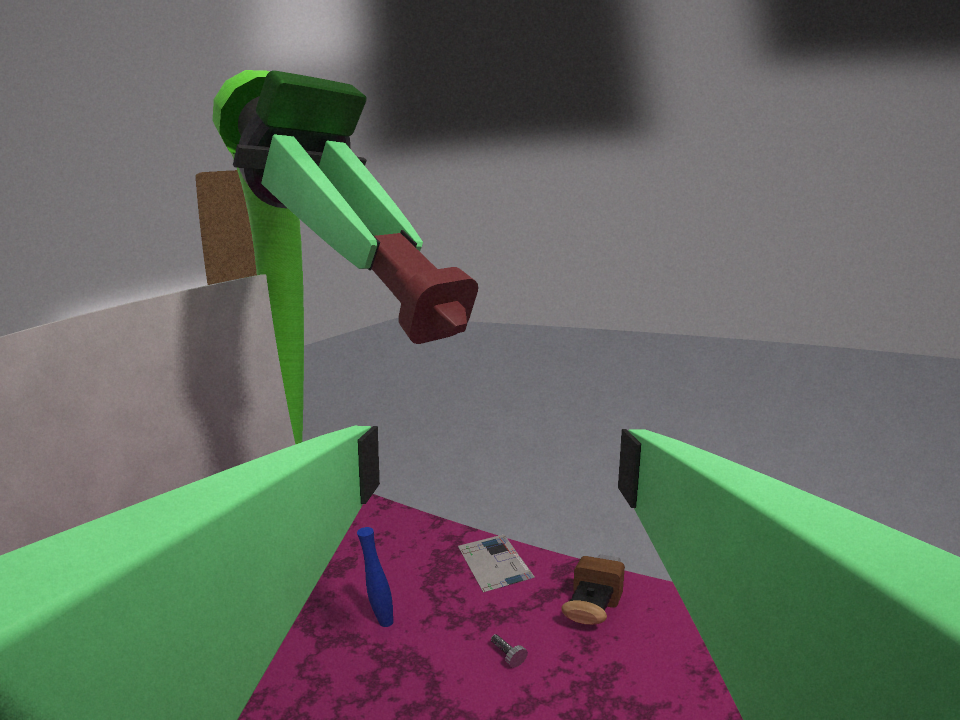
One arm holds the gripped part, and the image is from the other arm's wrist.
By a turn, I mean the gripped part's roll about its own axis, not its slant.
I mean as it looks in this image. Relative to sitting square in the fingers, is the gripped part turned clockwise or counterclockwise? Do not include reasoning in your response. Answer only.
Counterclockwise
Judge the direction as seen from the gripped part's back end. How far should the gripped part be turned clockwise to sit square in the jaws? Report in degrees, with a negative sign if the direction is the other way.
-9
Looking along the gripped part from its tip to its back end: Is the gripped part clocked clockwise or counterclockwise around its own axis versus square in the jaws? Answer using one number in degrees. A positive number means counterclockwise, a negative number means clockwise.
9
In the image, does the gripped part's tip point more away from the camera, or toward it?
Toward
